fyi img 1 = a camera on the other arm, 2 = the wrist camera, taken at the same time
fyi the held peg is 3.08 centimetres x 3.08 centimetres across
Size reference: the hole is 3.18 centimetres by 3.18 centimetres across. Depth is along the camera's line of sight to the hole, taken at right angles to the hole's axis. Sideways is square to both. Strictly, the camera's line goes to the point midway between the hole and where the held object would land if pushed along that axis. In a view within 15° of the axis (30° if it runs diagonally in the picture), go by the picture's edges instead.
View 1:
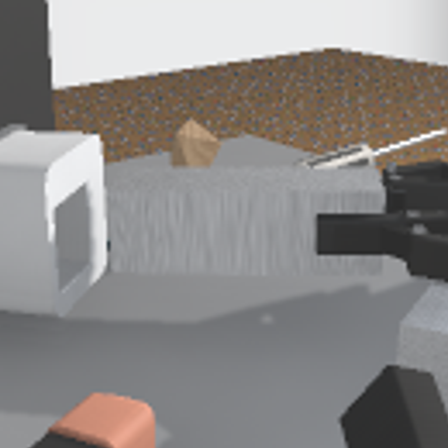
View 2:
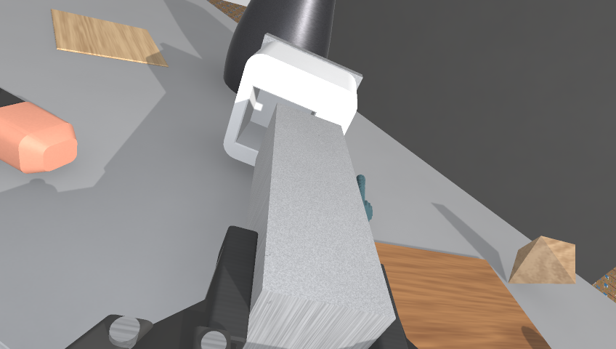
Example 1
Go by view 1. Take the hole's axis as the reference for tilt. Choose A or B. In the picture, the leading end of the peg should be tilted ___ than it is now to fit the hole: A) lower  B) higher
B
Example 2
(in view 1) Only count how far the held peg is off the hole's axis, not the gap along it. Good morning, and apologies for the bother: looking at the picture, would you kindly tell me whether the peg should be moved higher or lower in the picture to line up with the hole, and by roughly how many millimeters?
Lower, by 8.1 mm
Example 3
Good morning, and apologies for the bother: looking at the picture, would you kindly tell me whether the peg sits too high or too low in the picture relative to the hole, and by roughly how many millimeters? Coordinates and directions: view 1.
Too high, by 8.1 mm
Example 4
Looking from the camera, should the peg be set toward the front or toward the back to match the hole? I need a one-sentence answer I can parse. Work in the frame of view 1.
It should be set toward the front.
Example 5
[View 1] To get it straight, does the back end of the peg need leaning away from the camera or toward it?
Toward the camera
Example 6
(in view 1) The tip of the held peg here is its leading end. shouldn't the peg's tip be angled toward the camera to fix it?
no
